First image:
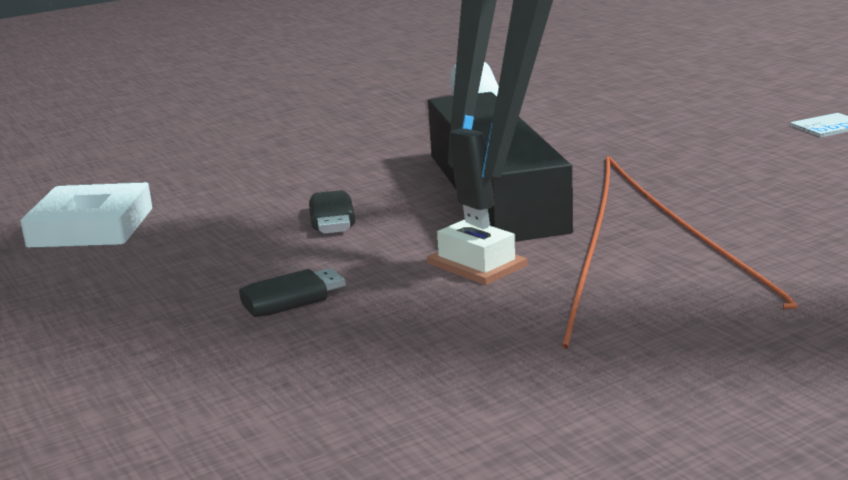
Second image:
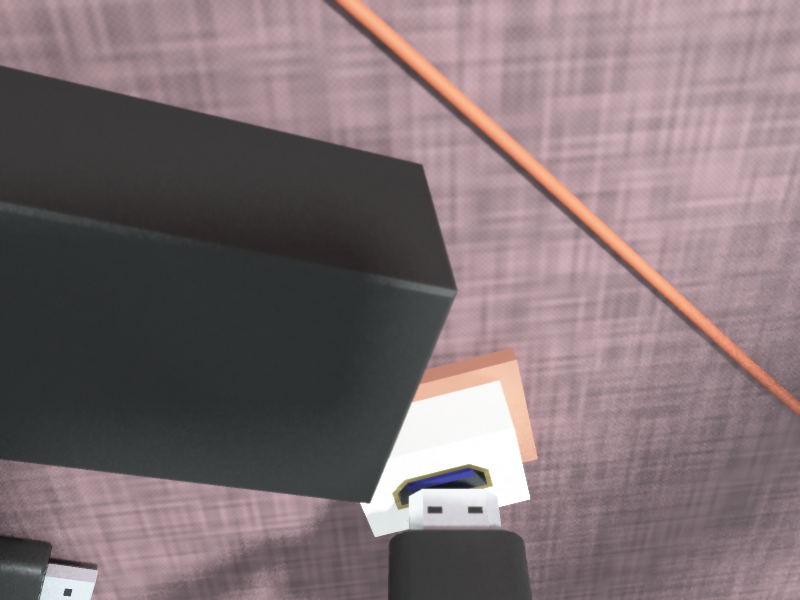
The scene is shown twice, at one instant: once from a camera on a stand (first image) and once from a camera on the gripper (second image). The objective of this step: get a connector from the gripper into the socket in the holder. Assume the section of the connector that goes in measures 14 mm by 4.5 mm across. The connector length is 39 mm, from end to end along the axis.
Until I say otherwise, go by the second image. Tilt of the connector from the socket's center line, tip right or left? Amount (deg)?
6 degrees right
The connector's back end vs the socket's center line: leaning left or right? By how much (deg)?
6 degrees left
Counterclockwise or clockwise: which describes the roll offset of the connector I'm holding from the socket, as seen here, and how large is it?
Clockwise, 14°.
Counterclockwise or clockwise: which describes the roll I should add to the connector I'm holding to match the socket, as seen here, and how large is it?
Counterclockwise, 14°.
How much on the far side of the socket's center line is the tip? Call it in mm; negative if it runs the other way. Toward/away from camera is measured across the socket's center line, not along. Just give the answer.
-0.8
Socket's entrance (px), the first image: x=475, y=232
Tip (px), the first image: x=478, y=225
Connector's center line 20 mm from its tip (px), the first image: x=472, y=178
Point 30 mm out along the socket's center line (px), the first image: x=472, y=163
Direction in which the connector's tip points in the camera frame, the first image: [0.14, 0.94, 0.32]
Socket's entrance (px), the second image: x=441, y=484
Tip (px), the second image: x=453, y=496
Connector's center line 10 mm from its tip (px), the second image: x=456, y=550
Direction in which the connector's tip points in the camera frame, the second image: [0.00, -0.61, 0.79]
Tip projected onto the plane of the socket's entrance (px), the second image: x=449, y=479
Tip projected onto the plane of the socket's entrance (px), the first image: x=479, y=233
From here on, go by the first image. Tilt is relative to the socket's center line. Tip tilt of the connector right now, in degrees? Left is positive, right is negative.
-5°
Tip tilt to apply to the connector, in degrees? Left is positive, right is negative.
+5°
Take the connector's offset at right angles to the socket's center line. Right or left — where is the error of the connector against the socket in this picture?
Right
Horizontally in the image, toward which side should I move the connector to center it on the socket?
The left.
